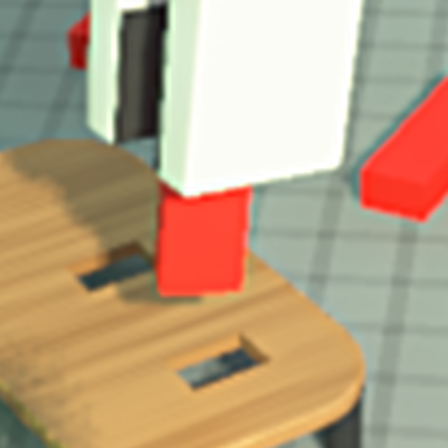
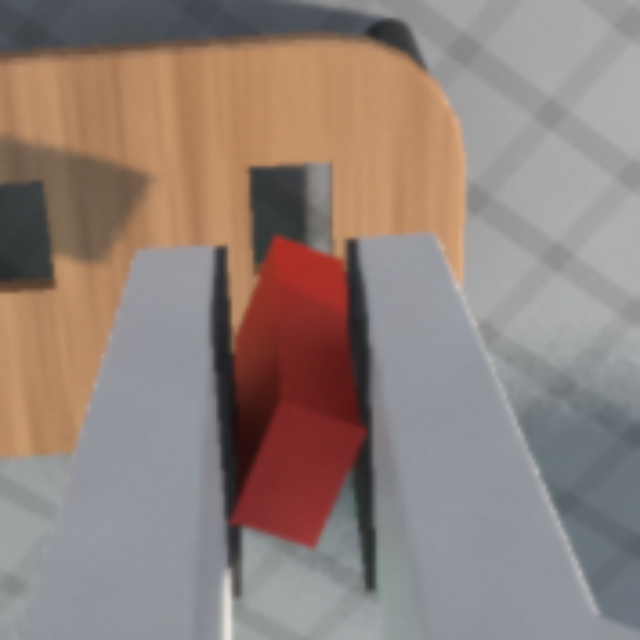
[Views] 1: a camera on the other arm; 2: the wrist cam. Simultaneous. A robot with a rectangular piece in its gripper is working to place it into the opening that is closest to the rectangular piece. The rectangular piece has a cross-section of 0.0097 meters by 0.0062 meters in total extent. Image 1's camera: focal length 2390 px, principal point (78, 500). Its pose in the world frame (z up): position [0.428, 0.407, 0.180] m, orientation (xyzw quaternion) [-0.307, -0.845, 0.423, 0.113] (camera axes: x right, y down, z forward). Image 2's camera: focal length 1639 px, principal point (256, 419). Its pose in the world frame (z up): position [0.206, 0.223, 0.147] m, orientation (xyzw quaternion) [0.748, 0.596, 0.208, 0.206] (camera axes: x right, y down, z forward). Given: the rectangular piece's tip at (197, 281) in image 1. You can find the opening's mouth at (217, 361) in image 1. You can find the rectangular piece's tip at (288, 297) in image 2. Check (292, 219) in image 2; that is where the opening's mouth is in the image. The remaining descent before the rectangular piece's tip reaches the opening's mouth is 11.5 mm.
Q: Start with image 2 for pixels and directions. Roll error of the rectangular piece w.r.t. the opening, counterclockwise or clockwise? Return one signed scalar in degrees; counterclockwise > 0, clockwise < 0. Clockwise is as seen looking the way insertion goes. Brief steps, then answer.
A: Across its tip, its midline runs from (254, 286) to (322, 309)
Matched to the opening, that would run from (252, 299) to (324, 296)
So it's rolled about 23° clockwise
=> -23
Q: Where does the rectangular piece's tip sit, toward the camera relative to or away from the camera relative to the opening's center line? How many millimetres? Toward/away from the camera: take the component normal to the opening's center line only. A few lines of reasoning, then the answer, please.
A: Image 2: tip at (288, 297), opening at (292, 219)
Image 1: tip at (197, 281), opening at (217, 361)
Let g be the gap along the axis, d the offset away from image 2's camera, and s the offset to the right in image 2
s ≈ -1.5 mm
In image 2 it looks 6.5 mm out along the axis: 0.46 g + 0.89 d + 0.01 s = 6.5
In image 1 it looks 9.6 mm out along the axis: 0.82 g - 0.34 d - 0.46 s = 9.6
Solving: g = 11.4 mm, d = 1.4 mm
=> away, 1.4 mm
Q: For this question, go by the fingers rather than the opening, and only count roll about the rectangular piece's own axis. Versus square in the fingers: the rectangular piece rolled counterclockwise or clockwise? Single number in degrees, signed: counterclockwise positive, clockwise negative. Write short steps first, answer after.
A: Across its tip, its midline runs from (254, 286) to (322, 309)
Square in the fingers, that would run from (252, 299) to (324, 295)
So it's rolled about 23° clockwise
=> -23
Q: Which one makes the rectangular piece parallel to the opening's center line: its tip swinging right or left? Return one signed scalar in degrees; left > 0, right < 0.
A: 2
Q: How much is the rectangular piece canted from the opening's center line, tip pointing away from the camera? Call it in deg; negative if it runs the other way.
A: 9
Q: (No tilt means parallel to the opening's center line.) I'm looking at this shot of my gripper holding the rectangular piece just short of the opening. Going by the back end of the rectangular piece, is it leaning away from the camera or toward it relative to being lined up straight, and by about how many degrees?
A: Toward the camera, 9°
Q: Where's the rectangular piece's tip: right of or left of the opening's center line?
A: left
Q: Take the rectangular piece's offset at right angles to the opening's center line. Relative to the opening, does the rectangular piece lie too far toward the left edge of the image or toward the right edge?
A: It lies too far toward the left edge.
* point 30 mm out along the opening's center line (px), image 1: (208, 146)
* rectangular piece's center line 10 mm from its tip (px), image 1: (202, 204)
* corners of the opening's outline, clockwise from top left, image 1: (162, 361), (239, 332), (272, 361), (194, 390)
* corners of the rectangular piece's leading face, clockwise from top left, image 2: (274, 235), (342, 259), (302, 358), (235, 335)
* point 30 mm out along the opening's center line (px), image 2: (325, 398)
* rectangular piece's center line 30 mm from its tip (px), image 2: (296, 451)
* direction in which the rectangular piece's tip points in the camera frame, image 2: [0.00, -0.42, 0.91]
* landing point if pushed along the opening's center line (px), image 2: (278, 236)
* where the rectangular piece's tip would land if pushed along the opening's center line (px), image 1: (200, 360)
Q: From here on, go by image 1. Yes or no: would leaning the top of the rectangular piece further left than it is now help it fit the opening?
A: yes
